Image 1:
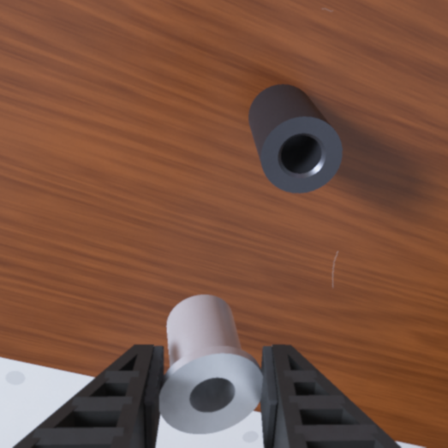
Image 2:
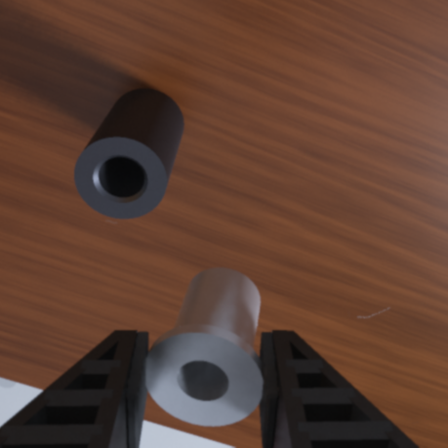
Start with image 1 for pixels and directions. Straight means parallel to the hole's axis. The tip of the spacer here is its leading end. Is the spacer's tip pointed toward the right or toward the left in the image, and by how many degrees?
Toward the left, 6.4°
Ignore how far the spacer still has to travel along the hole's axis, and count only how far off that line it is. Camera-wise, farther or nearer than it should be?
Farther
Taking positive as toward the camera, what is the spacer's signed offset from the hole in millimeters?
-2.8 mm
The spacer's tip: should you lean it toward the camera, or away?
away
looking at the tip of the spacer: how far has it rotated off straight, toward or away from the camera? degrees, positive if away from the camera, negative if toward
-1.9°
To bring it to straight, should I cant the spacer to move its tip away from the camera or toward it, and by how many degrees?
Tip away from the camera, 1.9°
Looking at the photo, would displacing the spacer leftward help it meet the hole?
No
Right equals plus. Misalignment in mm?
-41.3 mm
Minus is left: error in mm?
-41.3 mm
